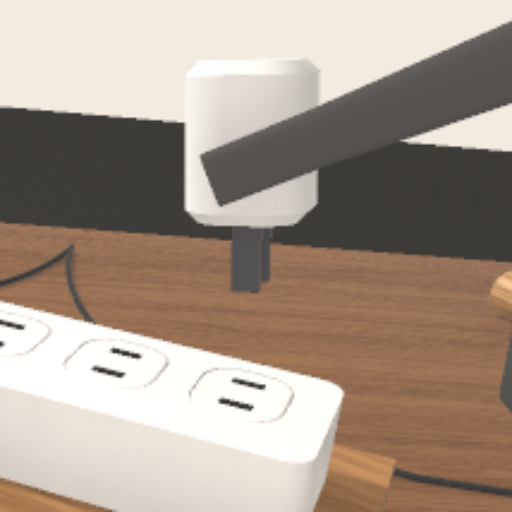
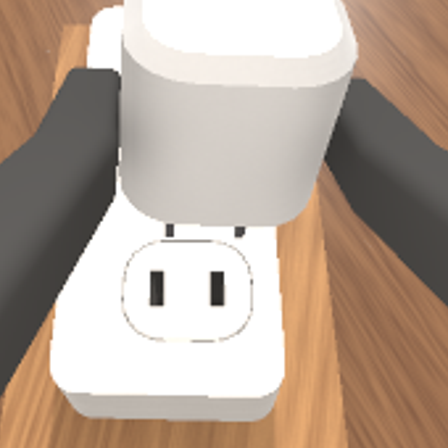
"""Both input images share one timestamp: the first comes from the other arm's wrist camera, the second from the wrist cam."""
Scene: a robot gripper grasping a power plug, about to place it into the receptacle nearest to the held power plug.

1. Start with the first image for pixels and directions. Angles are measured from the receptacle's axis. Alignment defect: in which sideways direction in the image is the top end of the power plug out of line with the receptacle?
Left
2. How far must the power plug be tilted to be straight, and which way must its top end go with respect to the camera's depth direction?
8 degrees, top end toward the camera
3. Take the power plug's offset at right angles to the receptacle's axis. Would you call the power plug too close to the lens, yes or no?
No
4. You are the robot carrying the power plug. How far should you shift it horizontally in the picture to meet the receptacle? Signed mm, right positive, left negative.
+2.2 mm
